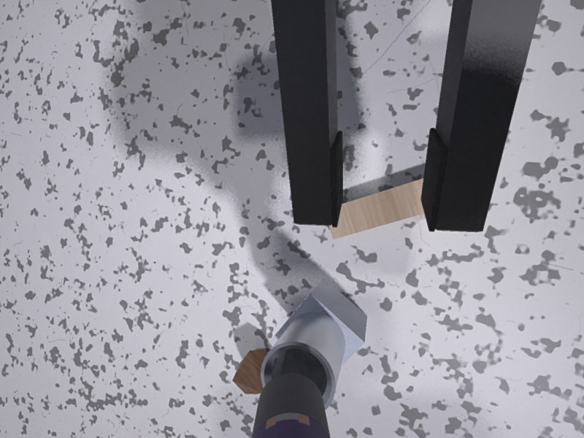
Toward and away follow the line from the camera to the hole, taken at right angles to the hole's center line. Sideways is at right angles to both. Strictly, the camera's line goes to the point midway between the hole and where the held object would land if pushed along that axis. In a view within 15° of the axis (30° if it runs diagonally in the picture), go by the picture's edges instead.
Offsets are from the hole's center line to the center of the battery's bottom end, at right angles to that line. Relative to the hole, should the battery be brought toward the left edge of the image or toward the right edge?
It should be brought toward the left edge.
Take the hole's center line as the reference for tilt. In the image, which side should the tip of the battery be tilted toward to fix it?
Right
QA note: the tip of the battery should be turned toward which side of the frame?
Right
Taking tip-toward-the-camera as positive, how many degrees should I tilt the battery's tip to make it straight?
10 degrees
